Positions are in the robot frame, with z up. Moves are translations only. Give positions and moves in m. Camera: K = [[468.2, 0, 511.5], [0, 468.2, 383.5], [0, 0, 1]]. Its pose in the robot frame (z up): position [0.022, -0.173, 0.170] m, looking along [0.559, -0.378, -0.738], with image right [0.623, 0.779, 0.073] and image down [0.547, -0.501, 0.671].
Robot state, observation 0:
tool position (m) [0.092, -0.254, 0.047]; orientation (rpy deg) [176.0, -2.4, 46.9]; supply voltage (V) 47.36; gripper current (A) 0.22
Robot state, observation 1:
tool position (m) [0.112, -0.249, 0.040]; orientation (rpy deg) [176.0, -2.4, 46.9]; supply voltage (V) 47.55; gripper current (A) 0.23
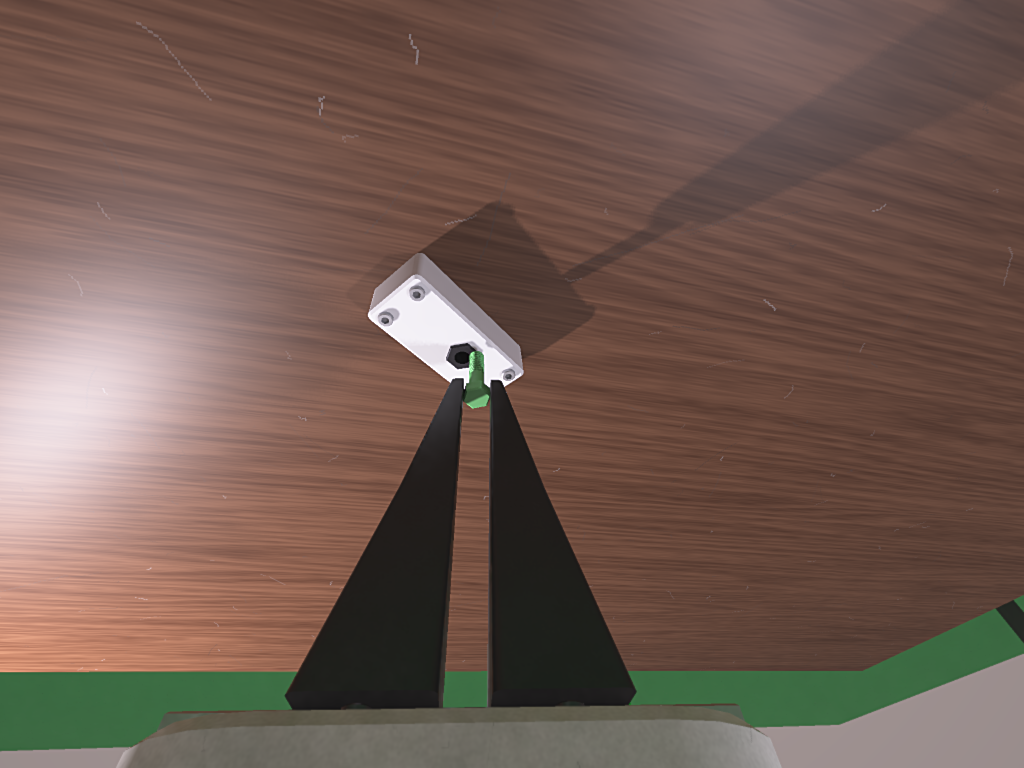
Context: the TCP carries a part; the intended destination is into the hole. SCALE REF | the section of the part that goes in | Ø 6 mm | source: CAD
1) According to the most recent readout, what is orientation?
[176.0, -2.4, 46.9]
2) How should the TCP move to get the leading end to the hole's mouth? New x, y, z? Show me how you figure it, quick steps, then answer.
Now at [0.112, -0.249, 0.040]
Move by [-0.002, -0.006, -0.002]
x: 0.112 - 0.002 = 0.110
y: -0.249 - 0.006 = -0.255
z: 0.040 - 0.002 = 0.038
=> [0.110, -0.255, 0.038]
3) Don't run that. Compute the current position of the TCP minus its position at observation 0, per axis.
[0.020, 0.005, -0.007]
